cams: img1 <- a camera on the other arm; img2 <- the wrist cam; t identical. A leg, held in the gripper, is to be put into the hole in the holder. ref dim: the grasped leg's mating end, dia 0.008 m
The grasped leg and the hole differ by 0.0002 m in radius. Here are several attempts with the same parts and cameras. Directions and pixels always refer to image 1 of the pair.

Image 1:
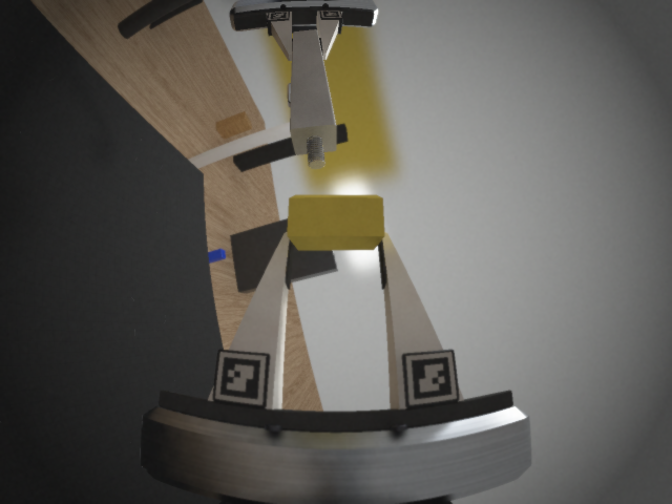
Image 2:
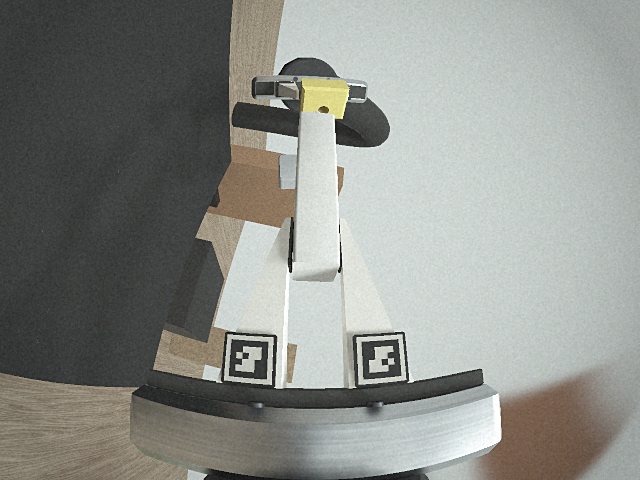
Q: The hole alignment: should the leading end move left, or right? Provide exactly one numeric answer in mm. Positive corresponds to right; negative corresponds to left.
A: 8.6
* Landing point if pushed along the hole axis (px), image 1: [315, 208]
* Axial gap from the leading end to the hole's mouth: 21.1 mm

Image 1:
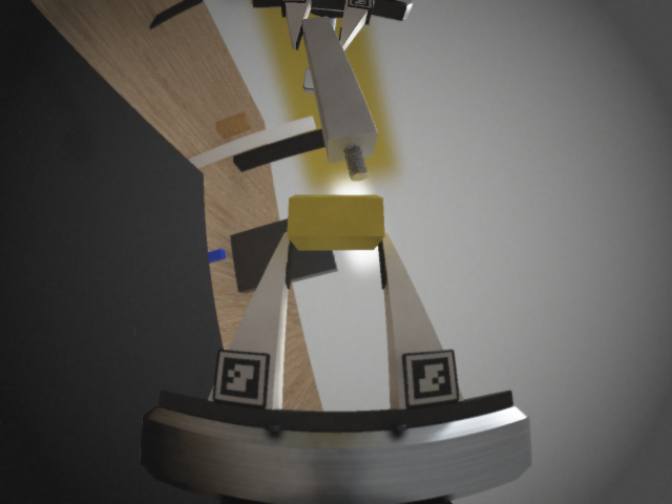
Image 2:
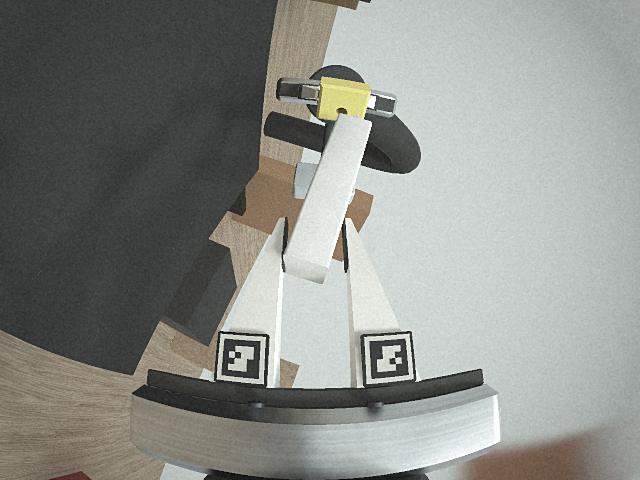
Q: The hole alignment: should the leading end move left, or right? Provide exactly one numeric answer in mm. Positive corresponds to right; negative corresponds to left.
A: -9.4
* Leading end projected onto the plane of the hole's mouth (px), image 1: [360, 202]
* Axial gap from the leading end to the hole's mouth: 11.3 mm
